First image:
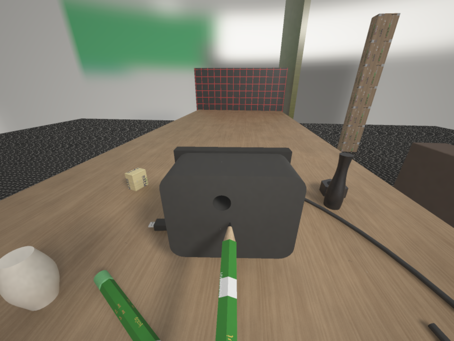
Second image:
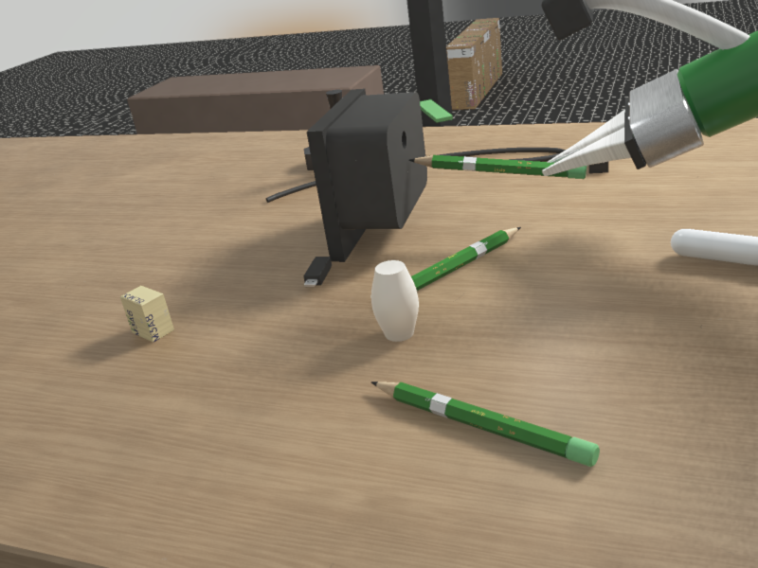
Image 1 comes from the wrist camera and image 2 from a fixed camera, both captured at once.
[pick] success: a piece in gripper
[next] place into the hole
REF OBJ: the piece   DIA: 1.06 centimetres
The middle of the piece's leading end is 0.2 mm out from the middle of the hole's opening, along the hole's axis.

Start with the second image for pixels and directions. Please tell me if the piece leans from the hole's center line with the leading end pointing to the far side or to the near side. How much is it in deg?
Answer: near side, 1°
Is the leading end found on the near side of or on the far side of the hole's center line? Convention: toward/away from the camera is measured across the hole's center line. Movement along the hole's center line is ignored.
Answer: far side
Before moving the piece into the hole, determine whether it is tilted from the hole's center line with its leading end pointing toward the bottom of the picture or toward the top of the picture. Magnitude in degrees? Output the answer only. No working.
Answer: up, 6°
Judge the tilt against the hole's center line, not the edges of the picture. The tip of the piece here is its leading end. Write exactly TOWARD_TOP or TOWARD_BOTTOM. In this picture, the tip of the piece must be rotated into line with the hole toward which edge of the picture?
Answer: TOWARD_BOTTOM
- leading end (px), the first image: [230, 222]
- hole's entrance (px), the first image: [221, 203]
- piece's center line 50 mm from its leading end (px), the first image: [227, 300]
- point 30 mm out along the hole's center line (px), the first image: [218, 235]
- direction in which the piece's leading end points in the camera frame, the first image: [0.03, -0.50, 0.87]
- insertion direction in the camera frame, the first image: [0.02, -0.41, 0.91]
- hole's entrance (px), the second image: [404, 140]
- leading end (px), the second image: [409, 160]
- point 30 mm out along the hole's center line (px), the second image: [444, 138]
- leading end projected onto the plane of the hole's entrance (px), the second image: [408, 160]
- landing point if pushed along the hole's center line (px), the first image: [230, 222]
